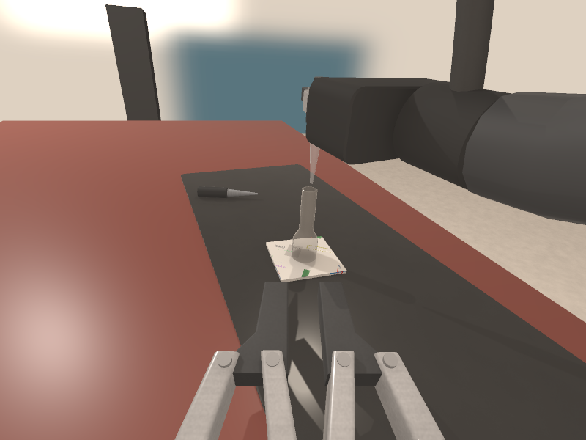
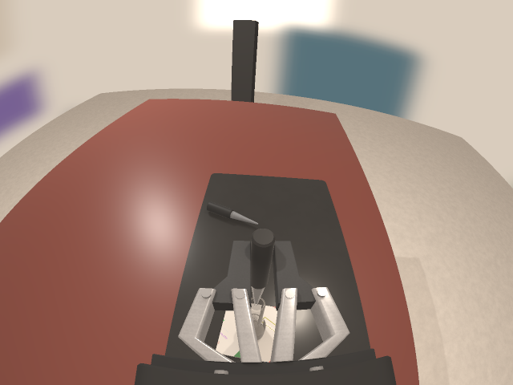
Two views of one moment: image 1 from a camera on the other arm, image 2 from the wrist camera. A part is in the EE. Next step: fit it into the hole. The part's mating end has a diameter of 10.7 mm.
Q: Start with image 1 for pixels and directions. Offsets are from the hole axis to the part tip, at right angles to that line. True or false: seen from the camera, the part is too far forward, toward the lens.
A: True
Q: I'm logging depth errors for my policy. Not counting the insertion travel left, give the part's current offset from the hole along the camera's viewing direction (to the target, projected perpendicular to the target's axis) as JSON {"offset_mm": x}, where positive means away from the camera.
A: {"offset_mm": -4.3}
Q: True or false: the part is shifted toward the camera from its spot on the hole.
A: True
